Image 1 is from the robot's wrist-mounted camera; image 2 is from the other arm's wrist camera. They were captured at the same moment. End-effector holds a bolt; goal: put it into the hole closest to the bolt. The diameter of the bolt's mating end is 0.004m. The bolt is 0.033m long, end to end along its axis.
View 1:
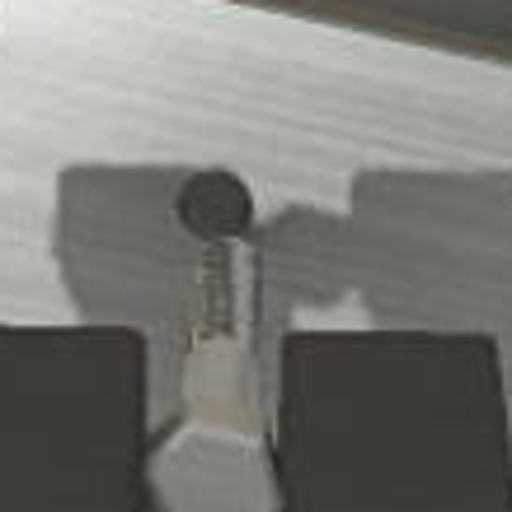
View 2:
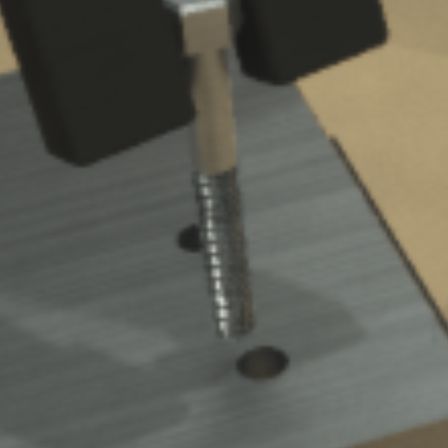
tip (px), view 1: (229, 266)
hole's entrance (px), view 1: (215, 205)
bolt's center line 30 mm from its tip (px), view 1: (212, 463)
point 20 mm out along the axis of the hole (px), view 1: (210, 327)
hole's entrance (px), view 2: (262, 363)
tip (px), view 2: (233, 327)
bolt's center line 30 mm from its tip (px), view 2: (197, 23)
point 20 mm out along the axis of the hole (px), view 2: (234, 171)
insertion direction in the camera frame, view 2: [0.09, 0.67, 0.74]
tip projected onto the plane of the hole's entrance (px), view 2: (237, 349)
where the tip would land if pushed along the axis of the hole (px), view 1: (229, 252)
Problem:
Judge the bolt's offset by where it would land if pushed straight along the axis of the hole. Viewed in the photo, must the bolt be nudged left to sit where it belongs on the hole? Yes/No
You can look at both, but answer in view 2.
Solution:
No
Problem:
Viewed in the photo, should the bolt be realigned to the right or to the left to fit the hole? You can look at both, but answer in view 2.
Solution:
Right
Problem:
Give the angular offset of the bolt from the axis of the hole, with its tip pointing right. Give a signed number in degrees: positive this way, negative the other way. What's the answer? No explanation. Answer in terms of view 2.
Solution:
-2
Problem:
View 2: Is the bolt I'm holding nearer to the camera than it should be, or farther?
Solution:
It's farther than it should be.
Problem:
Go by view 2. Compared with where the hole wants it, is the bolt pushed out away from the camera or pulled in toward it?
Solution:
Pushed out
